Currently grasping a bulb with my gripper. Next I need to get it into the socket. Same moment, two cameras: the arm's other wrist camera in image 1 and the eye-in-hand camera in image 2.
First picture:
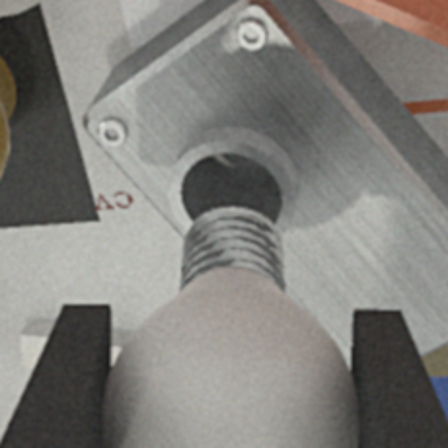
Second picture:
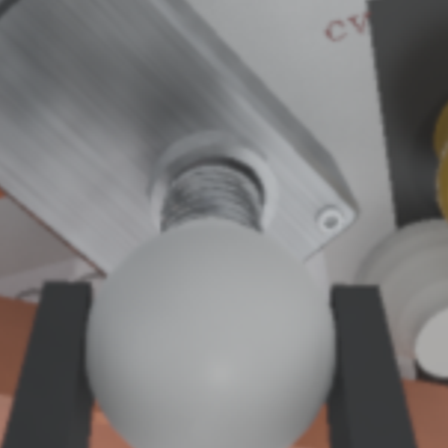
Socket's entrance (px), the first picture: (231, 197)
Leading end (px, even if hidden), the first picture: (233, 246)
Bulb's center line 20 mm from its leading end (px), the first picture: (231, 328)
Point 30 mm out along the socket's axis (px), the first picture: (195, 311)
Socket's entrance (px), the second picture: (215, 201)
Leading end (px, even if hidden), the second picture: (212, 208)
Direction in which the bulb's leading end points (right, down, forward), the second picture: [0.01, -0.54, 0.84]
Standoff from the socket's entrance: 8 mm
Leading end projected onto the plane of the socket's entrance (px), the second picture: (204, 183)
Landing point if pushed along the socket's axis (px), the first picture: (241, 217)
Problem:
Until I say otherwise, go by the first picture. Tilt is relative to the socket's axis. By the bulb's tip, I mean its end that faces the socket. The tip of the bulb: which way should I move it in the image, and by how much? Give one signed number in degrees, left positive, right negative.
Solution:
-9°
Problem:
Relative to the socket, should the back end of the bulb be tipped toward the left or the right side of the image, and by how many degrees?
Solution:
Toward the left side, 9 degrees
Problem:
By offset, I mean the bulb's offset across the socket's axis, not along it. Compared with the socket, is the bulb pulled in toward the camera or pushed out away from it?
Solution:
Pushed out
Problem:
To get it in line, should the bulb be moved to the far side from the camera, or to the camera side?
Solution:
To the camera side, 3 mm.
